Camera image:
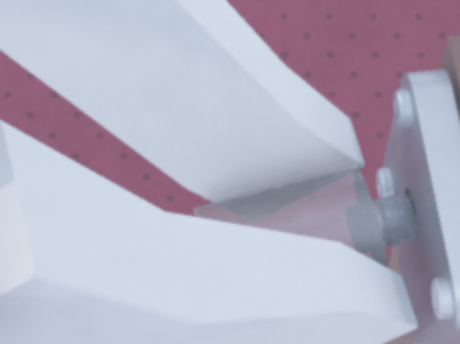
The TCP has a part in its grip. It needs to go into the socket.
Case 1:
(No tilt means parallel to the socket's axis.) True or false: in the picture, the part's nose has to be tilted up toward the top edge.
False
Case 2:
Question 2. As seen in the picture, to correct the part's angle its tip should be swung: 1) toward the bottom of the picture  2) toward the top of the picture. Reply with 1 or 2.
1
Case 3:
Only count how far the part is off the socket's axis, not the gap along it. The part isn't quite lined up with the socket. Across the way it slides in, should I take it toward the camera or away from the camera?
away
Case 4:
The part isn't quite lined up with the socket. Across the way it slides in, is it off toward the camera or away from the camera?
toward
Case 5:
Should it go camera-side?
No.
